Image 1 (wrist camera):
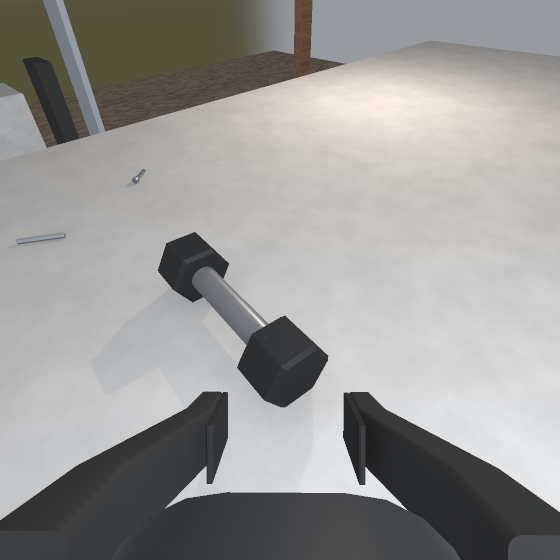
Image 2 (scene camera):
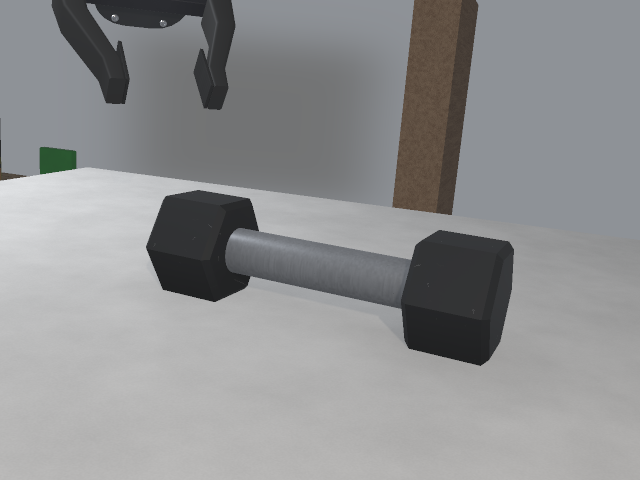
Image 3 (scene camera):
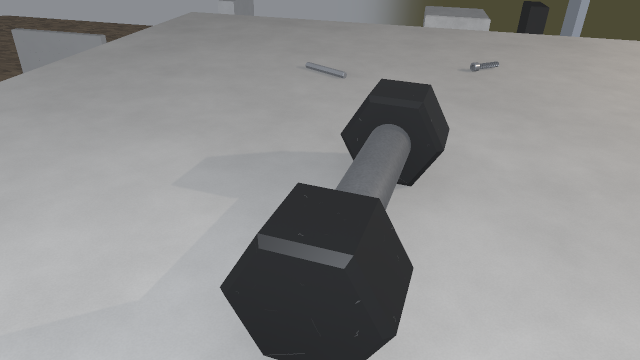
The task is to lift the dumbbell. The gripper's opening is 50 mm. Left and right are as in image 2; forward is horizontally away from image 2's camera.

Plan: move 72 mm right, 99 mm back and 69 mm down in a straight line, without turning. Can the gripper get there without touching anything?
No
